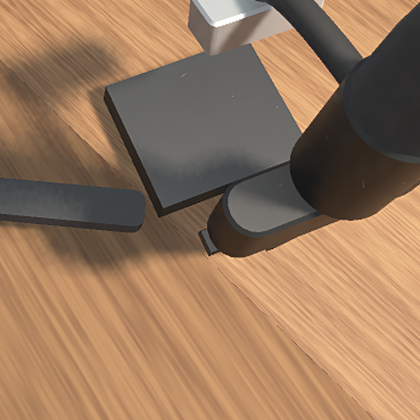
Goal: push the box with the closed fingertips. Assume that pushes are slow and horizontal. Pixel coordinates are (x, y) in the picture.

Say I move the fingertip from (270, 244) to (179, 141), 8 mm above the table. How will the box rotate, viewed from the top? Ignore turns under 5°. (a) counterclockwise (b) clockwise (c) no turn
b
